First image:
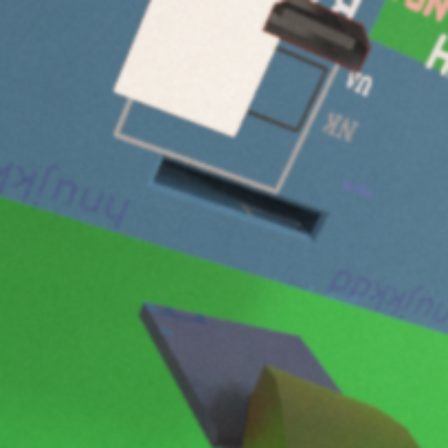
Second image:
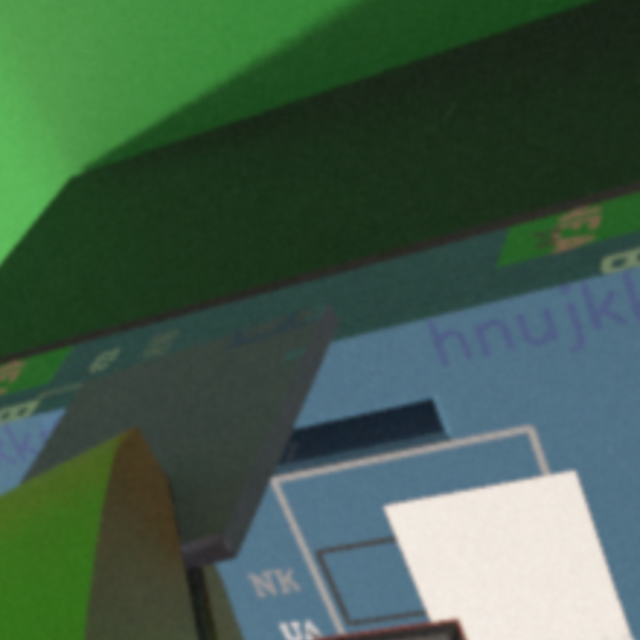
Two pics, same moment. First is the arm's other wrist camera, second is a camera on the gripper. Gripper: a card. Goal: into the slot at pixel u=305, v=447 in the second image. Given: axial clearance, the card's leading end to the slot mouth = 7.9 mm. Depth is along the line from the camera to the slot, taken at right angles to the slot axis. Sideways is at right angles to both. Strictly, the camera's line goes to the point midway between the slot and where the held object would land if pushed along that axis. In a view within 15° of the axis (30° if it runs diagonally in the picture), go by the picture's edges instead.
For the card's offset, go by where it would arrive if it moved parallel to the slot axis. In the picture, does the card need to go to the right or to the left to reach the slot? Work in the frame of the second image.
It needs to go to the right.

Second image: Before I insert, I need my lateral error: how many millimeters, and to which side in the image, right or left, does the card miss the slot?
11.5 mm, left

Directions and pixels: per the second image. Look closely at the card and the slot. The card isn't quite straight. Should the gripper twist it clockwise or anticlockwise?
clockwise

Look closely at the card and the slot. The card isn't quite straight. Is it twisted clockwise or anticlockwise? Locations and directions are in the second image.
anticlockwise

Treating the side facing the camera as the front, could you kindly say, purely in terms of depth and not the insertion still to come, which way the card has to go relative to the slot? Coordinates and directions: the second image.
Toward the back
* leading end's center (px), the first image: (221, 325)
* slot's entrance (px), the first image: (241, 200)
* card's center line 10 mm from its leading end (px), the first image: (245, 361)
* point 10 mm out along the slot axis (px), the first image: (266, 231)
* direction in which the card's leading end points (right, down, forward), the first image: [-0.36, -0.53, 0.77]
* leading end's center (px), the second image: (205, 353)
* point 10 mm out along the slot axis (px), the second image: (277, 509)
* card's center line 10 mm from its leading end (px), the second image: (171, 416)
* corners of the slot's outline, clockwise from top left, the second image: (176, 457), (431, 402), (444, 435), (190, 487)
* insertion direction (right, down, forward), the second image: [0.35, -0.63, 0.70]
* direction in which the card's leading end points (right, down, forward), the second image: [0.33, -0.63, 0.70]
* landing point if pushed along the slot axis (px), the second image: (231, 307)
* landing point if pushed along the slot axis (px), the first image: (203, 298)
